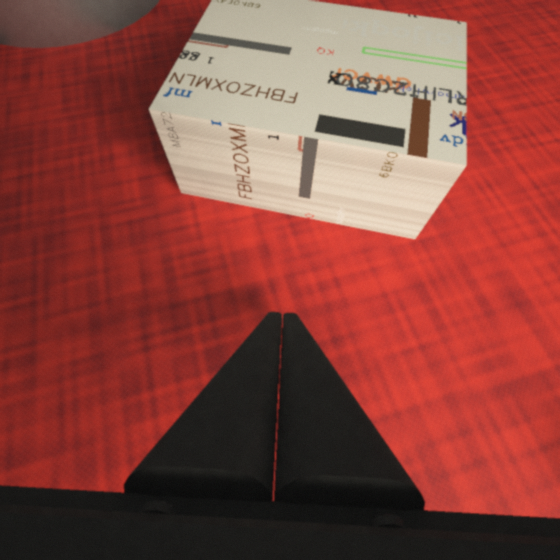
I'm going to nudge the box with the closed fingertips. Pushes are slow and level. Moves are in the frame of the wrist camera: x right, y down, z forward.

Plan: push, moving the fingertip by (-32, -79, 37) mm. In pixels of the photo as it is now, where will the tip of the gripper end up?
(209, 132)

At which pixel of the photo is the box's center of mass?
(316, 112)

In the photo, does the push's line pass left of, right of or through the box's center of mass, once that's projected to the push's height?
Left of it

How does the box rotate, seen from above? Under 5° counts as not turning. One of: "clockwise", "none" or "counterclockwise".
clockwise
